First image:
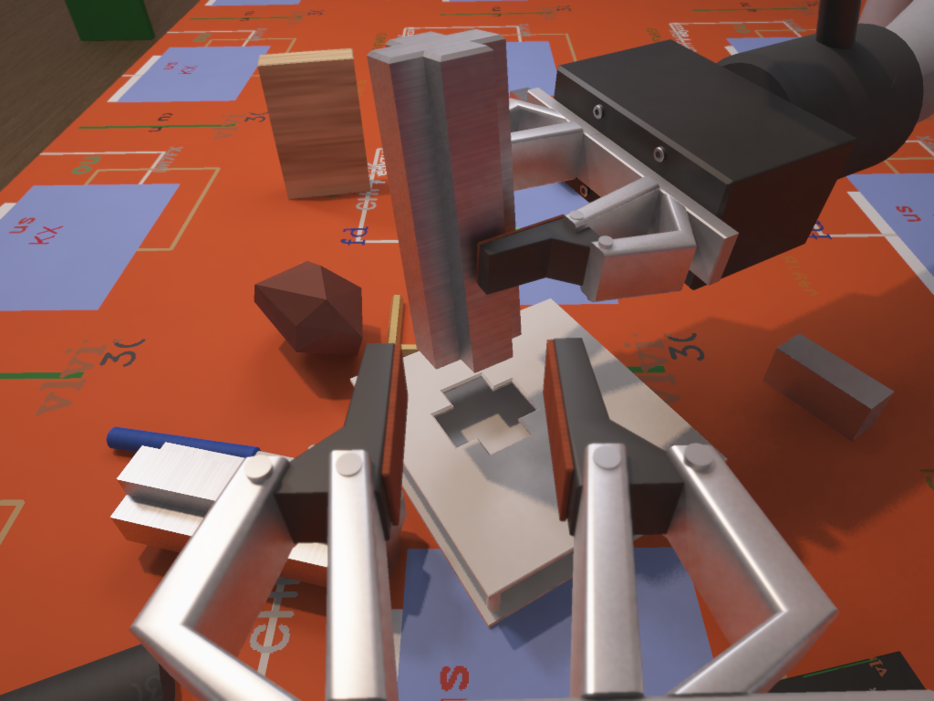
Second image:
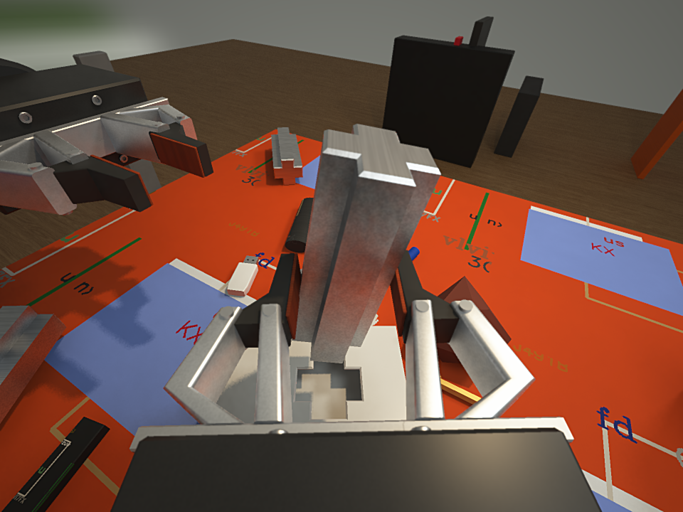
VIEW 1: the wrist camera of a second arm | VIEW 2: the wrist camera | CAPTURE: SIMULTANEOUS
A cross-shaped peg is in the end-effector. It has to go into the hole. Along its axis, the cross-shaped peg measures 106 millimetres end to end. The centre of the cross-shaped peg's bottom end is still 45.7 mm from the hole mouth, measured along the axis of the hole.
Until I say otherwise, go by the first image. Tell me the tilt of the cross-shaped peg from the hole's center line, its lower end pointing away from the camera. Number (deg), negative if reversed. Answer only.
-7

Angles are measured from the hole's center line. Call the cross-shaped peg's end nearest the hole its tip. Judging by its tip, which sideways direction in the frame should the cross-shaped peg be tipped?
Left

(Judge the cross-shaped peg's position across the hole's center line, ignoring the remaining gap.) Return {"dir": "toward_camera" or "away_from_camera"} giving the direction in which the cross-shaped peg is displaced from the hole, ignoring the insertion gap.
{"dir": "toward_camera"}

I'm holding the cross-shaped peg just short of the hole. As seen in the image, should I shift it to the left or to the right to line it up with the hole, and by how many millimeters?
To the right, 6.4 mm

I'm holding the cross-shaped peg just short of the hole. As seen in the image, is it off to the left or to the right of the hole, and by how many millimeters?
To the left, 6.4 mm
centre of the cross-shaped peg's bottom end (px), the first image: (469, 343)
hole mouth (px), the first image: (485, 411)
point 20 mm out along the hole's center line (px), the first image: (485, 379)
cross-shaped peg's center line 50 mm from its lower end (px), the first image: (455, 222)
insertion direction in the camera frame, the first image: [0.02, 0.73, 0.68]
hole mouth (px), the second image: (328, 383)
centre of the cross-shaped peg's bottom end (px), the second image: (326, 331)
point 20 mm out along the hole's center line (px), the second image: (329, 368)
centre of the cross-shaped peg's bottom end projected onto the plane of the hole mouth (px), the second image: (325, 370)
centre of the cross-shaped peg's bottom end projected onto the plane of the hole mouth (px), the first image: (470, 422)

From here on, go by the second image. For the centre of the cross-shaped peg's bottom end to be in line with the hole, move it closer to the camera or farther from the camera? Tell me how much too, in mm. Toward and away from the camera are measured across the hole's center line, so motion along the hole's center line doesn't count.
closer, 8.6 mm
